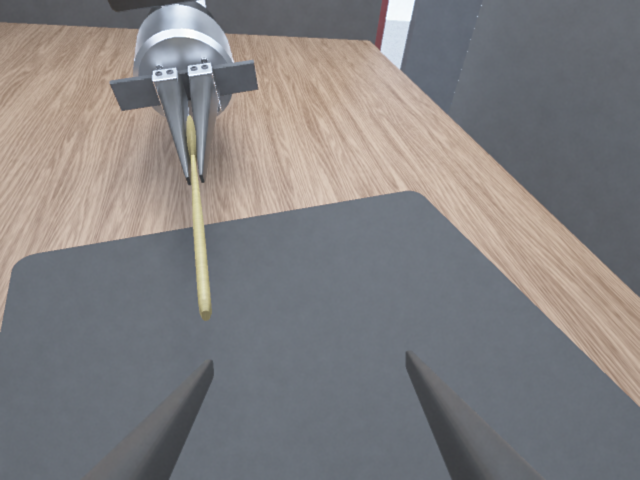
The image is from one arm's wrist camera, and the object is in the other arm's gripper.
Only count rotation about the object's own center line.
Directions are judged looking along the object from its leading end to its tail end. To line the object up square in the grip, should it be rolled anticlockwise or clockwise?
anticlockwise
